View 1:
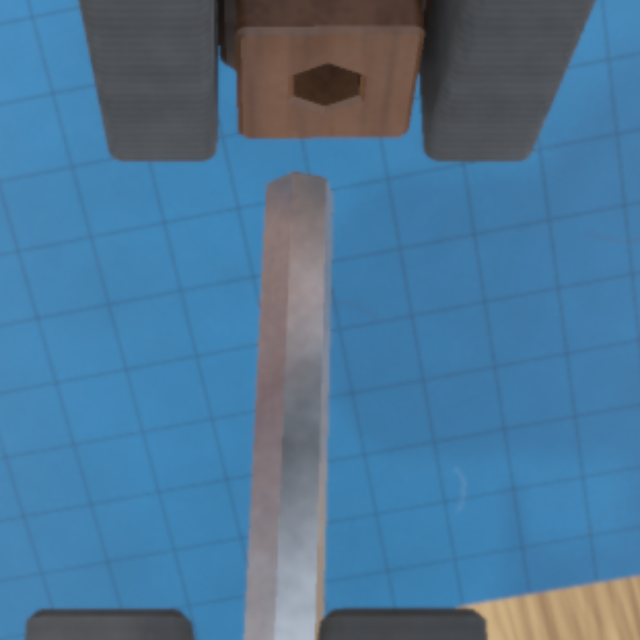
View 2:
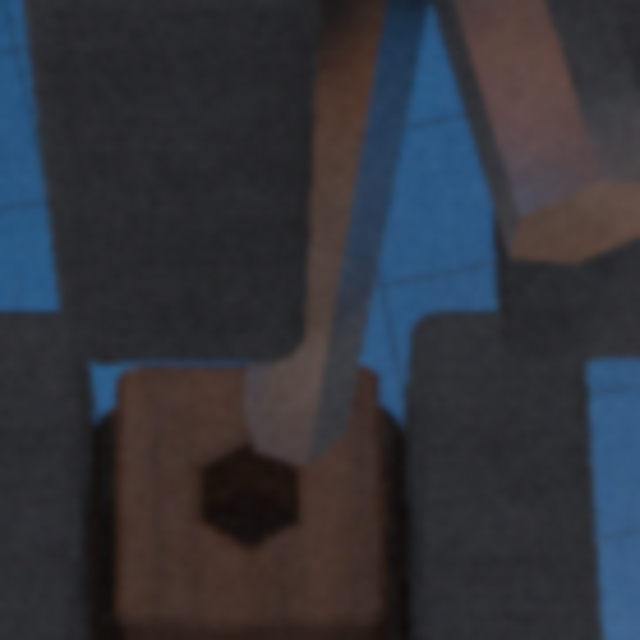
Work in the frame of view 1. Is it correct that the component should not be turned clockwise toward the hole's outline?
No
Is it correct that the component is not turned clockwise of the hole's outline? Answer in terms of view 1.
Yes
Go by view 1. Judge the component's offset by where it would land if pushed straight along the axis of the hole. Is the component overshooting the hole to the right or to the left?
left
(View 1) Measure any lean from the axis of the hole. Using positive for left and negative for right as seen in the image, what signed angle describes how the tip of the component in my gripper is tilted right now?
-3°
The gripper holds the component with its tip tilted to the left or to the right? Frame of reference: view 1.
The tip is tilted to the right.
